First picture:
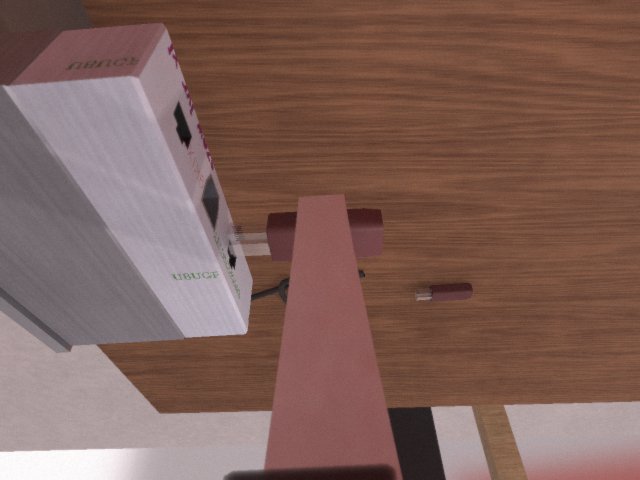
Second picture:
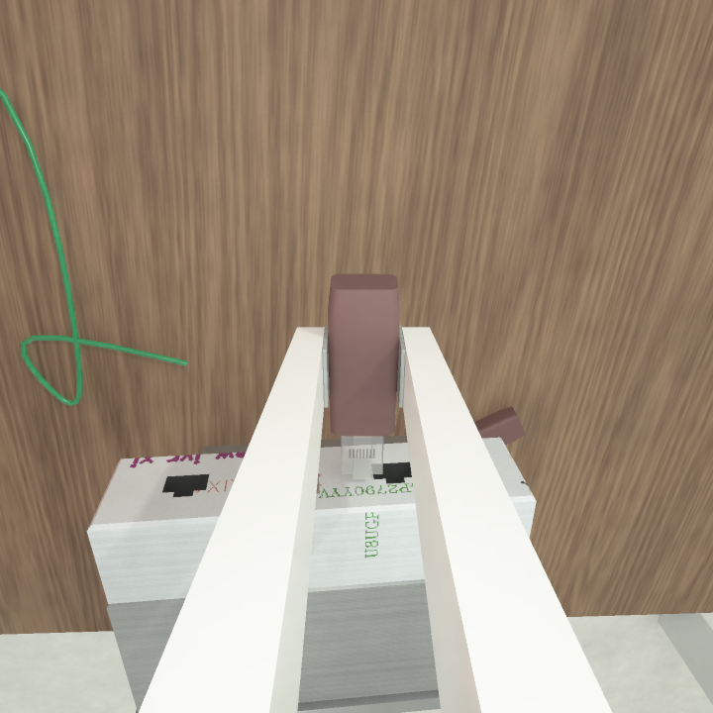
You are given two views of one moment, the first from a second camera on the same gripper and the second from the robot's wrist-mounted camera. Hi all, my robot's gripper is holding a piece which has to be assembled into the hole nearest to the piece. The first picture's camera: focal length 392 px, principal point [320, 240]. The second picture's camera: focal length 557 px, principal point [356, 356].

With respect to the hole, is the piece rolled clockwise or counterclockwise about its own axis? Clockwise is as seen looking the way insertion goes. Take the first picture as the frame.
clockwise
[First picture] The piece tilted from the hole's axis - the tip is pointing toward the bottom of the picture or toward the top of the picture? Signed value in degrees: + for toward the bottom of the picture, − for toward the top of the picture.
-1
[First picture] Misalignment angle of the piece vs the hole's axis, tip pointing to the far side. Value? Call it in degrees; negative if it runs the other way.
1
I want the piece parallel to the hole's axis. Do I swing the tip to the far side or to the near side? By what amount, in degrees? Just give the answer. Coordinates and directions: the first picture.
near side, 1 deg
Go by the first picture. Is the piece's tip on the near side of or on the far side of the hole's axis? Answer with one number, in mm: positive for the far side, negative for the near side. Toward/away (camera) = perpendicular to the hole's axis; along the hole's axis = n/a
-6.9
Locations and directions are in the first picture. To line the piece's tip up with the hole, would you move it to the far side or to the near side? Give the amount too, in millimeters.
far side, 6.9 mm
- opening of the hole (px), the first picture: [232, 254]
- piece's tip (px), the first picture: [231, 239]
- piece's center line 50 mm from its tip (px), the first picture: [363, 233]
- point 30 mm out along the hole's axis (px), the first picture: [307, 249]
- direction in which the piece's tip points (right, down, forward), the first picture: [-1.00, 0.05, 0.04]
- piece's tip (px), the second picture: [362, 467]
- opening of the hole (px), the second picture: [392, 470]
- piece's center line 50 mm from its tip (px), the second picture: [363, 306]
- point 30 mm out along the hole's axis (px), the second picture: [396, 380]
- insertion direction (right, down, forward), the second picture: [0.00, 0.89, 0.46]
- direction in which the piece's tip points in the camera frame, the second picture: [0.00, 0.88, 0.47]
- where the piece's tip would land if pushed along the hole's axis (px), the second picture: [361, 472]
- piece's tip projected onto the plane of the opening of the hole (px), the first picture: [226, 240]
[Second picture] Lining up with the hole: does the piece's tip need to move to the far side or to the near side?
far side
